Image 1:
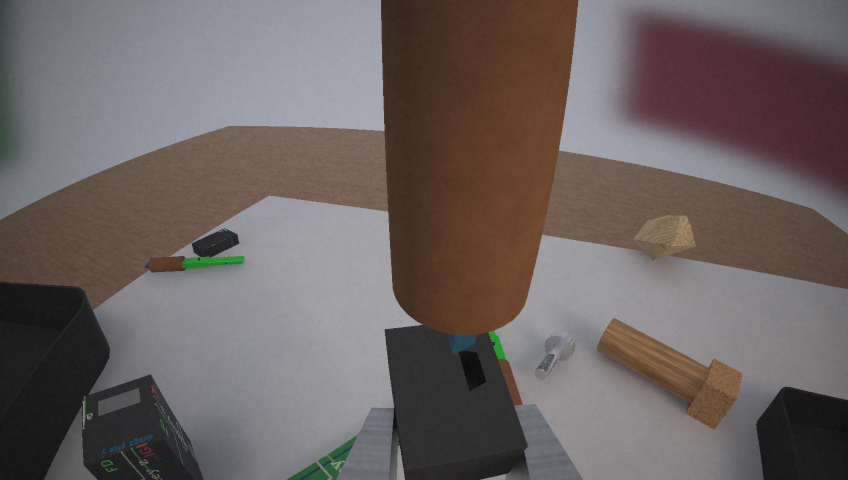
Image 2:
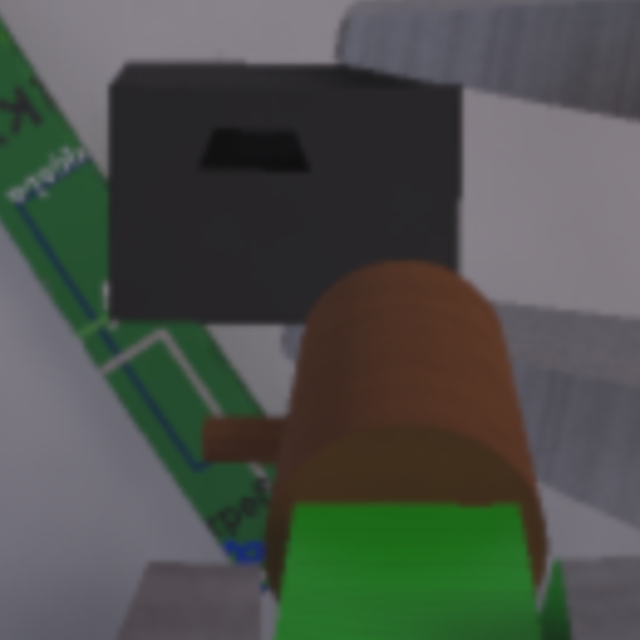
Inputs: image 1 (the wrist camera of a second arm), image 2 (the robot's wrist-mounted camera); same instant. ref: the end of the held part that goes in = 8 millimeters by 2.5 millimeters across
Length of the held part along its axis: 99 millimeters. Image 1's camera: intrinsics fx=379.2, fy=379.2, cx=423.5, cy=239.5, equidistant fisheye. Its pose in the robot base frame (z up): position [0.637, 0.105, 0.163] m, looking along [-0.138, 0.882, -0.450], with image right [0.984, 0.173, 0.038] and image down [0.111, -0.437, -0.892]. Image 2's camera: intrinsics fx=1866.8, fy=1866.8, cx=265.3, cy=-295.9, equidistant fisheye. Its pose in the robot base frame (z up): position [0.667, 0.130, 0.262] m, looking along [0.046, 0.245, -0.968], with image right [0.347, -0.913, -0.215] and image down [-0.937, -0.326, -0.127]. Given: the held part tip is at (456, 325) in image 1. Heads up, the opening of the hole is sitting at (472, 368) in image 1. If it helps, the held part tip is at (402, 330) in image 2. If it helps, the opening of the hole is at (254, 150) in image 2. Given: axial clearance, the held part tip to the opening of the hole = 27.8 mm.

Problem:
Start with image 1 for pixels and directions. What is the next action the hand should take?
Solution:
Swing the held part's rear end 2° closer to the camera, pivoting on its tip. Move the held part 0.32 cm right and 1.30 cm farther from the camera. Then push it straight in.
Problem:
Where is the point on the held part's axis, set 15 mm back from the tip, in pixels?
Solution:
(466, 203)
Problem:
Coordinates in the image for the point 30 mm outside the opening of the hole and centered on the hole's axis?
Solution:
(496, 240)
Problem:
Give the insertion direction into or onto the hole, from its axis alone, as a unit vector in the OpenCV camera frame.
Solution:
[-0.01, 0.78, 0.62]
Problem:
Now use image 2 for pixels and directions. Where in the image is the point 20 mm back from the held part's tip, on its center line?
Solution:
(403, 419)
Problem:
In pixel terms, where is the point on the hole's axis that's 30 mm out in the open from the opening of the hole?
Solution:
(241, 226)
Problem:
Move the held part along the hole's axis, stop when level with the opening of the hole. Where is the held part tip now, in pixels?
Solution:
(385, 242)
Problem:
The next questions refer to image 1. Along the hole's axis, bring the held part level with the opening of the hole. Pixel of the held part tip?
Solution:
(442, 428)
